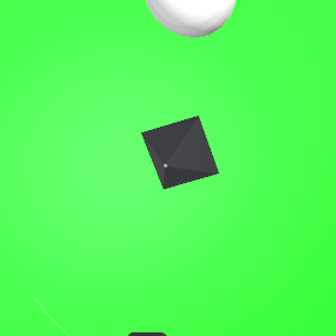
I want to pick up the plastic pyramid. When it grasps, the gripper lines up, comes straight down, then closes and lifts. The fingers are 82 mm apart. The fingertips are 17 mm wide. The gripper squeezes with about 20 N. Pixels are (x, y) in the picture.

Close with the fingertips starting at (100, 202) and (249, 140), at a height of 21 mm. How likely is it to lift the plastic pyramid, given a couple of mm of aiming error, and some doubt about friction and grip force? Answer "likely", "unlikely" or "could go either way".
could go either way
